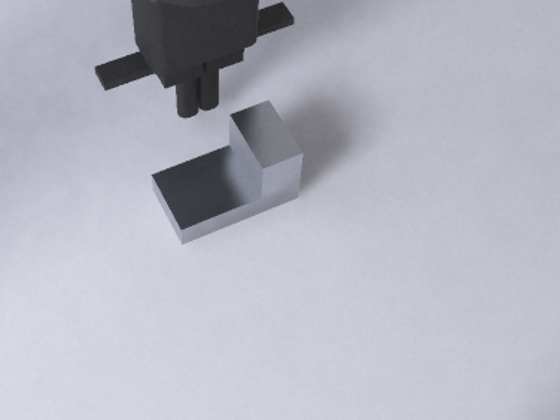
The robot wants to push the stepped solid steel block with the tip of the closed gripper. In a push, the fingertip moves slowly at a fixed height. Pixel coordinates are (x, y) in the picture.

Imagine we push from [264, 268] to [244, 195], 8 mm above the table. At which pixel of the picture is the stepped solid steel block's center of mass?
[240, 172]

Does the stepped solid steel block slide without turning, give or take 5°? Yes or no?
Yes
